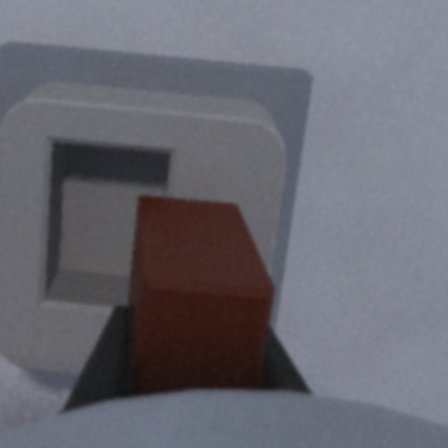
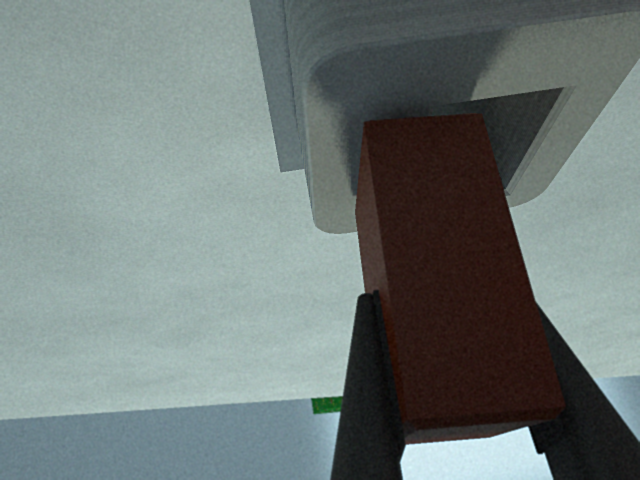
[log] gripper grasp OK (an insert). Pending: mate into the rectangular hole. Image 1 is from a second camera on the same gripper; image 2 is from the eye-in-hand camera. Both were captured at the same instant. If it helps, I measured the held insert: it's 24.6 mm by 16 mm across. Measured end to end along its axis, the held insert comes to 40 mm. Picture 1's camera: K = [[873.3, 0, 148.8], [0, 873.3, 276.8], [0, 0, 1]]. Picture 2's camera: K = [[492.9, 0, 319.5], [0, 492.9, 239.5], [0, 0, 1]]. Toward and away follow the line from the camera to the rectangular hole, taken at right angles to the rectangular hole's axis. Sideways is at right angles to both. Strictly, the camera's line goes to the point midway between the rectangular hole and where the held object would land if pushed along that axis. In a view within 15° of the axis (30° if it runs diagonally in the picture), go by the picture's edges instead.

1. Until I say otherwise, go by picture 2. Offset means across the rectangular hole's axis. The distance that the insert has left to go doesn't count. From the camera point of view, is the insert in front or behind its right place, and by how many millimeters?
In front, 8.9 mm

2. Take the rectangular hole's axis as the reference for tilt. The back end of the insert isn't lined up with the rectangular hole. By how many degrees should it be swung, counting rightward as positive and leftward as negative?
+4.4°

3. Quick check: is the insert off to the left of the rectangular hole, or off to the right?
It's off to the left.

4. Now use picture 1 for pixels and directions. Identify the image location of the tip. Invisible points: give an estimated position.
[178, 268]

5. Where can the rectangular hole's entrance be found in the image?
[104, 231]

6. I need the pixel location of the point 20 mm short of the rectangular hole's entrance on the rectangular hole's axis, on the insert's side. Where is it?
[90, 270]

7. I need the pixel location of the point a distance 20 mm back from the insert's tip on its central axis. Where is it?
[187, 315]

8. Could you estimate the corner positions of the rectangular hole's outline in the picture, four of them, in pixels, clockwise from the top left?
[51, 142], [170, 154], [155, 313], [43, 302]

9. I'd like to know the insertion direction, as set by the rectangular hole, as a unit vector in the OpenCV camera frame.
[0.05, -0.34, 0.94]

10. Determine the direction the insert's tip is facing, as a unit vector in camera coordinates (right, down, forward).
[-0.03, -0.35, 0.94]

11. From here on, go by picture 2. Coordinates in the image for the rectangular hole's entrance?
[477, 158]

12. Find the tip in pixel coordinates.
[408, 164]

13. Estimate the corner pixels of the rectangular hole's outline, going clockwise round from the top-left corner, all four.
[435, 110], [567, 91], [507, 193], [409, 208]

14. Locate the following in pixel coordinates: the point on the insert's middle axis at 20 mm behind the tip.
[430, 282]

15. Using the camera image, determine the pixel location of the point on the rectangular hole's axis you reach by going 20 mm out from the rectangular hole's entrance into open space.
[516, 265]

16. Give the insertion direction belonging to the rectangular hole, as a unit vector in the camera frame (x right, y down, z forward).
[-0.16, -0.88, 0.44]

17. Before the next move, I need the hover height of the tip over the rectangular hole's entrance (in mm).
2.2

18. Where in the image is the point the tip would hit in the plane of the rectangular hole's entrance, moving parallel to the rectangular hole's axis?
[405, 153]

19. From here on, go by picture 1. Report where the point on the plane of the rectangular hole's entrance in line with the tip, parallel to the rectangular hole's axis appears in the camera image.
[179, 264]

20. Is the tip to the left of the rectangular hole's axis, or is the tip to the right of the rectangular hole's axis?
right

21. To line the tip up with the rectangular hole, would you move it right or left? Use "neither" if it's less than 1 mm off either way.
left
